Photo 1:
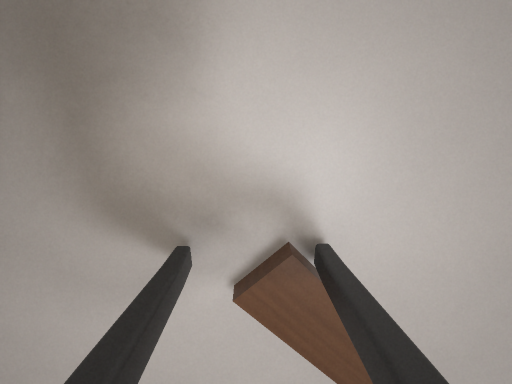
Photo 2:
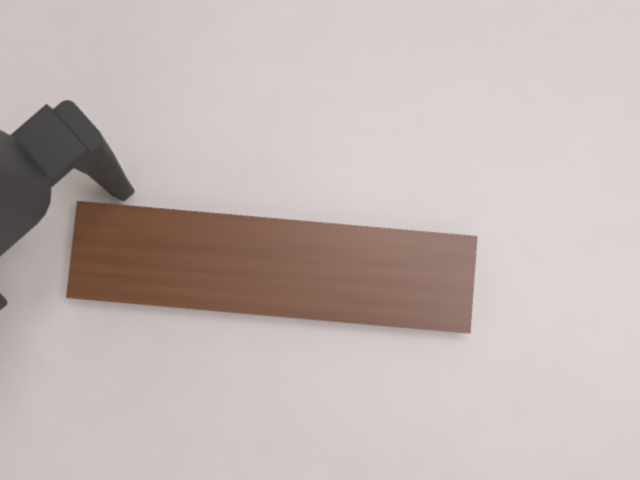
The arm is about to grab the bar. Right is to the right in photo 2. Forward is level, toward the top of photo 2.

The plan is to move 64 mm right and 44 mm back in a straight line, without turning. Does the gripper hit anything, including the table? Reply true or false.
true
